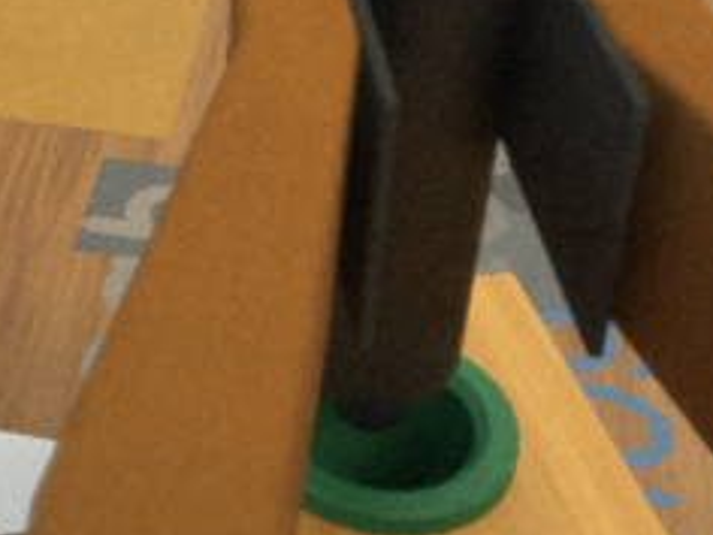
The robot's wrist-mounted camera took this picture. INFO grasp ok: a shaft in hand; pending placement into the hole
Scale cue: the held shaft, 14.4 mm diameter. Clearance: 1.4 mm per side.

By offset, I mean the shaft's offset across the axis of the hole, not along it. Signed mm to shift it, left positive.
-1.2 mm
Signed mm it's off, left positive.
1.2 mm
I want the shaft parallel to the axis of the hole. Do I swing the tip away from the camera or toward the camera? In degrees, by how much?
0°
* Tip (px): (367, 410)
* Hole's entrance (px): (381, 412)
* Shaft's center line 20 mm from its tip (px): (391, 244)
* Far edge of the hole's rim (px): (389, 350)
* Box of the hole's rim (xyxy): [287, 348, 477, 483]
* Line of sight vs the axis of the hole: 46°
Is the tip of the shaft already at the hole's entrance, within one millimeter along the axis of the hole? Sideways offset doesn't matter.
Yes
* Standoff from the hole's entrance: 0.2 mm
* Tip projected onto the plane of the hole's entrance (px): (367, 411)
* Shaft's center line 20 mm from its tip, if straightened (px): (390, 244)
